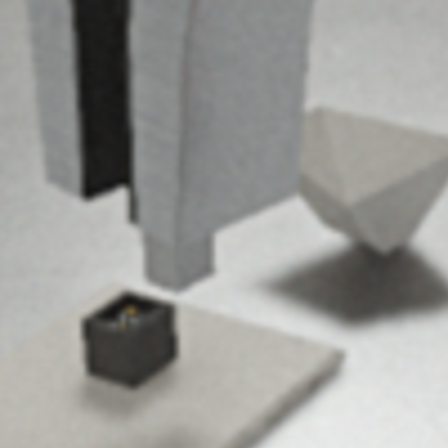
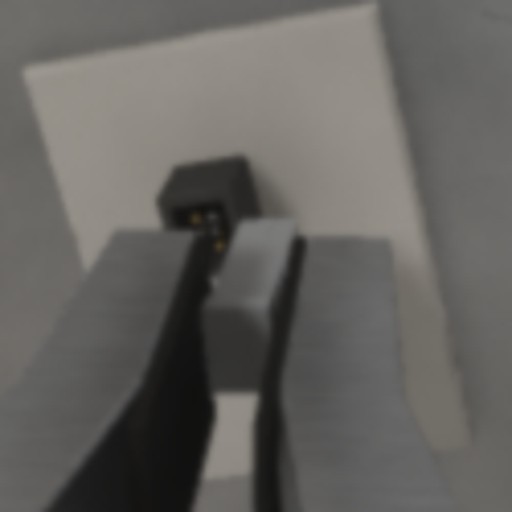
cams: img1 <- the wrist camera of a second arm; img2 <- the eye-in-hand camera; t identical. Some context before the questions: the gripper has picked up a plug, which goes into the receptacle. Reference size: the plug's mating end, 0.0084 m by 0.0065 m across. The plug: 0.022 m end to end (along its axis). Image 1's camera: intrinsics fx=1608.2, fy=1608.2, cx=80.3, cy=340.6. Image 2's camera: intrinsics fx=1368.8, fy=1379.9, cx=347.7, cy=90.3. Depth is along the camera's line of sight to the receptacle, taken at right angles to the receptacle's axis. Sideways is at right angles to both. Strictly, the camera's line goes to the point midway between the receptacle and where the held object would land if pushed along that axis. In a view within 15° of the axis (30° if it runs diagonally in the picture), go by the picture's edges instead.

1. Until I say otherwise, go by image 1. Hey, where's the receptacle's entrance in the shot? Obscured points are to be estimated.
(128, 310)
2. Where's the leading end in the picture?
(180, 280)
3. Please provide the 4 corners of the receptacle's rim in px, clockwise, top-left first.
(92, 317), (127, 293), (163, 303), (128, 328)
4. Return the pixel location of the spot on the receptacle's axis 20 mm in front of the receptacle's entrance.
(119, 190)
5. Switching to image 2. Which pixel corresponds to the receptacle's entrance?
(204, 236)
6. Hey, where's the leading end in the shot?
(273, 251)
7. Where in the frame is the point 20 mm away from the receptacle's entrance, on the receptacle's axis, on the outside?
(167, 319)
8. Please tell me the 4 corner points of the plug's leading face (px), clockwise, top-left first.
(242, 219), (297, 217), (304, 283), (249, 284)
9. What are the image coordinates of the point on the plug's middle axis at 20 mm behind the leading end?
(242, 341)
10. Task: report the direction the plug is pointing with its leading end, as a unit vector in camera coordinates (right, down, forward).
[0.11, -0.35, 0.93]
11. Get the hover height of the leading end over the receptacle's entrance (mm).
7.7 mm
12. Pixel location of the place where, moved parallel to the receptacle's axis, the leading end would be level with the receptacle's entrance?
(283, 221)
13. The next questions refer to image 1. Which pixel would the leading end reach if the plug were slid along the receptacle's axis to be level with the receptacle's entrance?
(183, 326)
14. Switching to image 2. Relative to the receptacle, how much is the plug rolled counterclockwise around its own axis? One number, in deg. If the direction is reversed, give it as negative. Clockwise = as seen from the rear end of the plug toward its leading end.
-8
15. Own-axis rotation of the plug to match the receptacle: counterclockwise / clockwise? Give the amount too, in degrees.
counterclockwise, 8 degrees
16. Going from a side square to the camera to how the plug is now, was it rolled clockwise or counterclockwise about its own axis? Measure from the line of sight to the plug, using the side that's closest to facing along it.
counterclockwise
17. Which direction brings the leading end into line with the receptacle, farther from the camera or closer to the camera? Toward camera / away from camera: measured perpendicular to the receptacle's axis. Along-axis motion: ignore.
farther
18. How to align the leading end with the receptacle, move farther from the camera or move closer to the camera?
farther
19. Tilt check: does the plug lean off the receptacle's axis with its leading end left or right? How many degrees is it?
0 degrees
